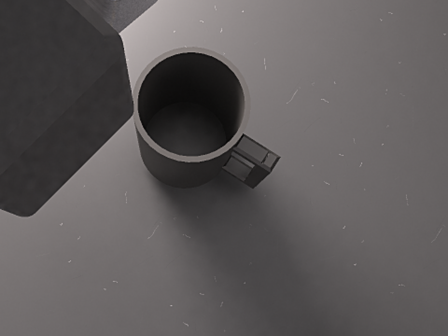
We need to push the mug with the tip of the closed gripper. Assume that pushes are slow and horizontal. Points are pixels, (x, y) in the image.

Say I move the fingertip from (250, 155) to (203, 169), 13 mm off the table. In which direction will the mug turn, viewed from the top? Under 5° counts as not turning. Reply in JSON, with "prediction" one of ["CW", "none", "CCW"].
{"prediction": "CW"}
